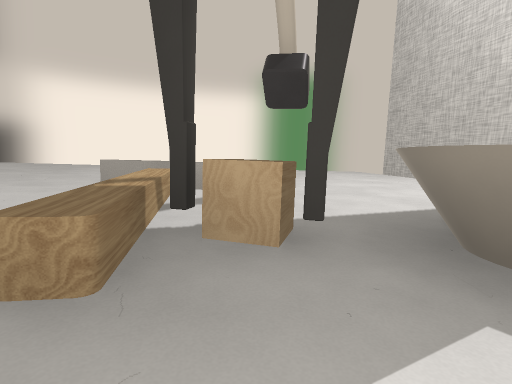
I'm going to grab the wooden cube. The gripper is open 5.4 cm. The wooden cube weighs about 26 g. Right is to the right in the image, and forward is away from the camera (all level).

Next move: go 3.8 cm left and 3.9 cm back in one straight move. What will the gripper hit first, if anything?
The hammer
